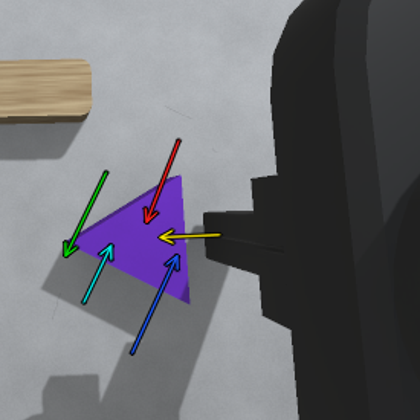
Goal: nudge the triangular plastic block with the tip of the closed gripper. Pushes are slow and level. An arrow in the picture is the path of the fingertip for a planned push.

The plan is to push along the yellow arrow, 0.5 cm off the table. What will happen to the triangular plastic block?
It slides along with almost no turn.
